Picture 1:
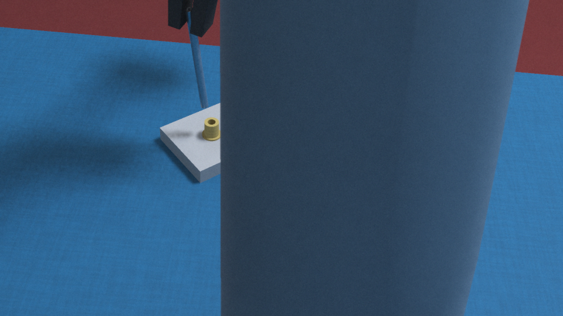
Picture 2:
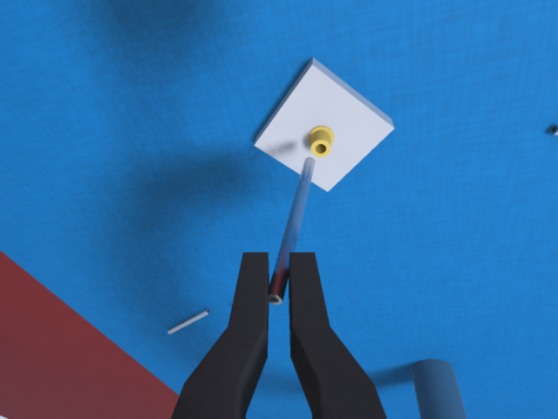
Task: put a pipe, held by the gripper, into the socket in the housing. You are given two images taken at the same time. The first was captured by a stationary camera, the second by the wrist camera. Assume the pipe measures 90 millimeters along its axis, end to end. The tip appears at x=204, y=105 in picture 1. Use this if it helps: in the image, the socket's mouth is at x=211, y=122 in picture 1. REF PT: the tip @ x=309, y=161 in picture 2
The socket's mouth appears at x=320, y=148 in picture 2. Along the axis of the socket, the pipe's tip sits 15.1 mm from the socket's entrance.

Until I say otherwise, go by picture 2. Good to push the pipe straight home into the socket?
No. Swing the pipe's back end 6 degrees right, pivoting on its tip. Shift the pipe 6.0 mm right. Then slide it straight in.

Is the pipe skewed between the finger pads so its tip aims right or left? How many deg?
12 degrees right
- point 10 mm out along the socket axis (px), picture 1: x=211, y=112
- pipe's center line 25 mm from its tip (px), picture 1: x=200, y=81
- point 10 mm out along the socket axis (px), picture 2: x=320, y=157
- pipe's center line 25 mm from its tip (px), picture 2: x=302, y=189
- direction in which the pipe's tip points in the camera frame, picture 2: [0.22, -0.67, 0.71]
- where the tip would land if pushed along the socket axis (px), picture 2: x=310, y=148
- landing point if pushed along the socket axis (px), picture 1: x=204, y=120

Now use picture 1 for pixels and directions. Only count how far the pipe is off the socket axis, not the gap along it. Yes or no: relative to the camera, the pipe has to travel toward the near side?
Yes

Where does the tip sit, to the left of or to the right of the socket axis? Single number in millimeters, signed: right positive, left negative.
-5.5
